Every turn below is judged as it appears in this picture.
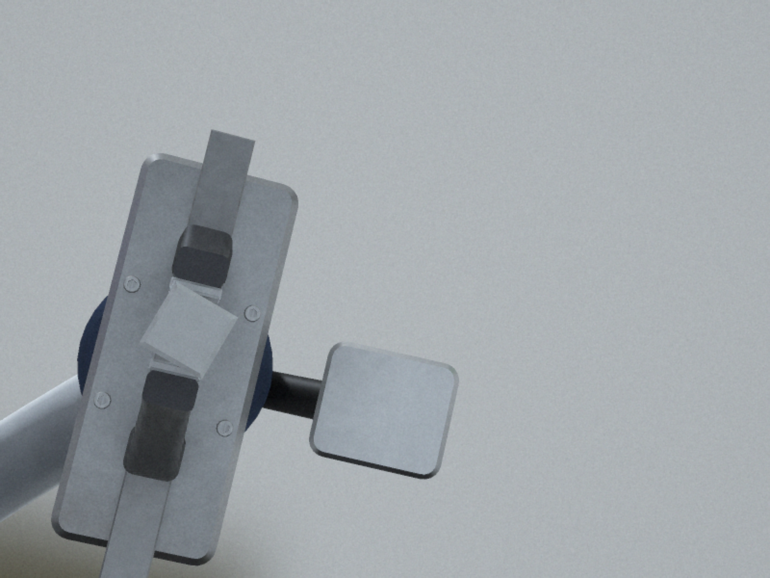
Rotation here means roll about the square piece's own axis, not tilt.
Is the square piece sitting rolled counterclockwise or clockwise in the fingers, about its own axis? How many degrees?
clockwise, 16.7°
